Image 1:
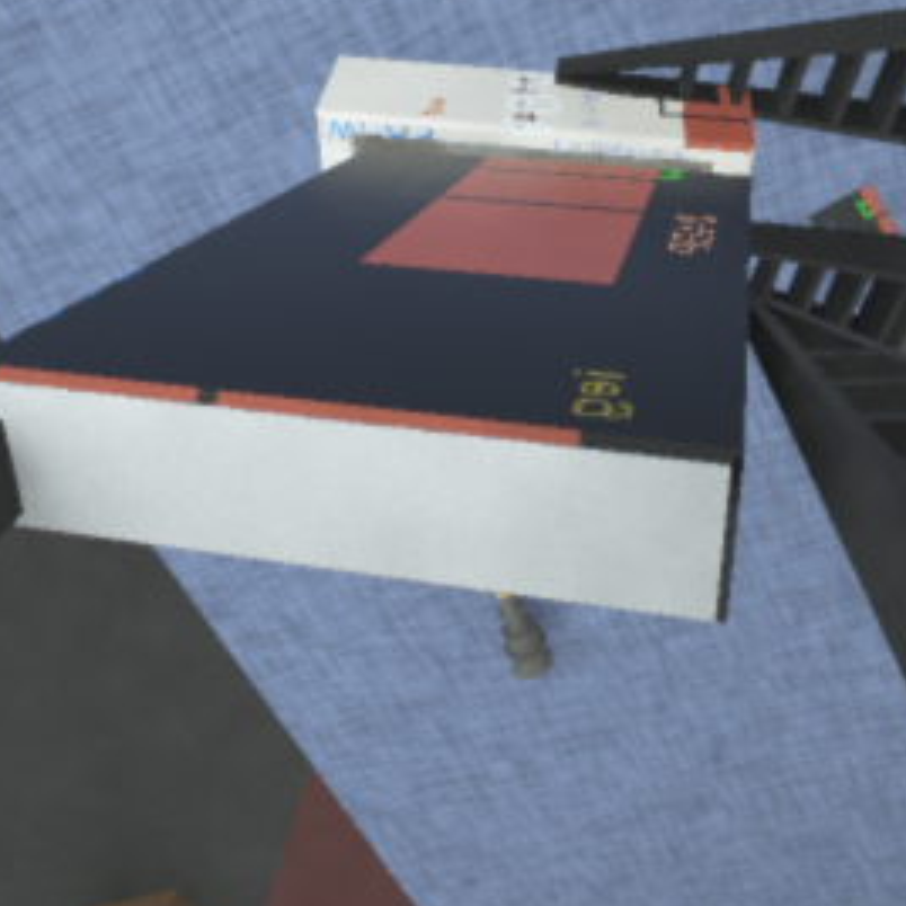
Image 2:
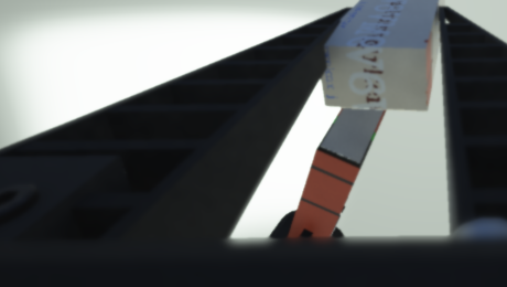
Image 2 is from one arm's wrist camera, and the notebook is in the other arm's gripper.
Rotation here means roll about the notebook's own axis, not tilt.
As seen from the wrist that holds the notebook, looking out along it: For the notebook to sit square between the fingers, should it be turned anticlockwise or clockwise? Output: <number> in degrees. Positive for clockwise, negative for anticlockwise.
-4
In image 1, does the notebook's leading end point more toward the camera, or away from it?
away
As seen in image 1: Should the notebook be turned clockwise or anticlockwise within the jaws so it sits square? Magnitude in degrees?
4 degrees anticlockwise
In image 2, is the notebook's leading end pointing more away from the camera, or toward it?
toward
